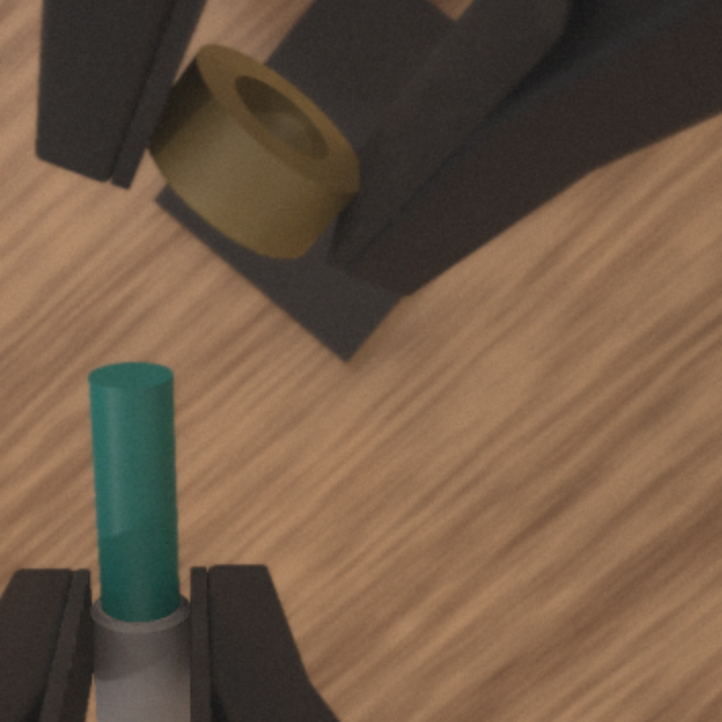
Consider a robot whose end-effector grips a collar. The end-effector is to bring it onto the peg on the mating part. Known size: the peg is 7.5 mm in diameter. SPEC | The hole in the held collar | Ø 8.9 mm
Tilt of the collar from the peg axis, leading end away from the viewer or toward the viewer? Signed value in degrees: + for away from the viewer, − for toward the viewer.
+19
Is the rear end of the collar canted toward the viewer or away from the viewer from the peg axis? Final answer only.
Toward
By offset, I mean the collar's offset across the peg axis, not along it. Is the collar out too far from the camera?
No
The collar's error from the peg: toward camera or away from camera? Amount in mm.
Toward camera, 9 mm.
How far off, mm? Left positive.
-8 mm
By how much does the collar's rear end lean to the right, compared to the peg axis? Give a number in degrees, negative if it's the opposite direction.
+36
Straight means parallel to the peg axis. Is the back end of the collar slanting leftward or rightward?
It slants rightward.
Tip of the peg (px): (130, 374)
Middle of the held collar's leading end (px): (226, 187)
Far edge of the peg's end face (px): (131, 361)
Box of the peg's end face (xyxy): [88, 361, 173, 388]
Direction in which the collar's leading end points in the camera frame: [-0.58, 0.62, 0.53]
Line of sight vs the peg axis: 72°
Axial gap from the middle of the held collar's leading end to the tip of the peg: 18 mm
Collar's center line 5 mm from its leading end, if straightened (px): (225, 120)
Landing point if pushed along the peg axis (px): (228, 406)
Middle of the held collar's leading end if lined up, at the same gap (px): (122, 170)
